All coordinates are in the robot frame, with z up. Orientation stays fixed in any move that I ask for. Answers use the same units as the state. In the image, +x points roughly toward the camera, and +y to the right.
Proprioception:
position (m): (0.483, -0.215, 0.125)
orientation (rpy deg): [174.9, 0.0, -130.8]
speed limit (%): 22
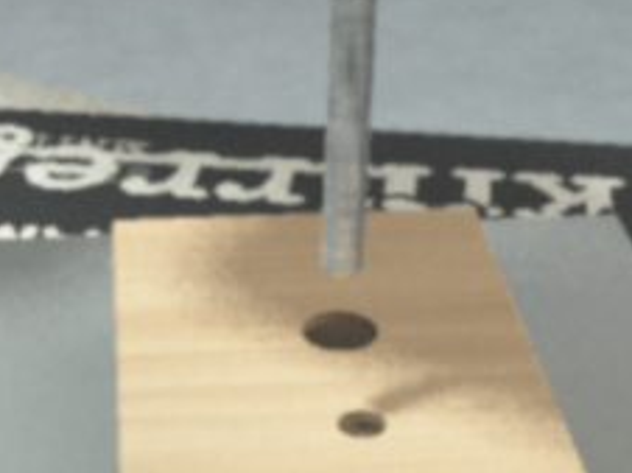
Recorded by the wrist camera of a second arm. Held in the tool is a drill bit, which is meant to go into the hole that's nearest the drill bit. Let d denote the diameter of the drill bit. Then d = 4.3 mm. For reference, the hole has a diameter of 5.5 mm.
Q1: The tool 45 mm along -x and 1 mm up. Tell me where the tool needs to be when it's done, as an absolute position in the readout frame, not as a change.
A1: (0.438, -0.215, 0.126)
